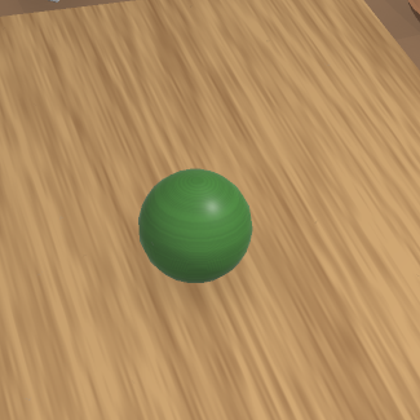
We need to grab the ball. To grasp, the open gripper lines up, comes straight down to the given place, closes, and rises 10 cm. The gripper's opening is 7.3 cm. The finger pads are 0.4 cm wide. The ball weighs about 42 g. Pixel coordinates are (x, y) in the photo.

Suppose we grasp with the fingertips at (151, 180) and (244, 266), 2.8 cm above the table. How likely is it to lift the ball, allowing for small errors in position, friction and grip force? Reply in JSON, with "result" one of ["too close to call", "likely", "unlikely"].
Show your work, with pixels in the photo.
Way in: clear.
The fingers overlap it by 2.3 cm from their tips.
Width at the pads: 5.0 cm
Once gripped, the pads press on it about 10° from head-on.
Weight: about 42 g
Center of mass: (195, 226), 0.1 cm horizontally from the middle of where it's gripped
The pads can hold that.
Answer: {"result": "likely"}
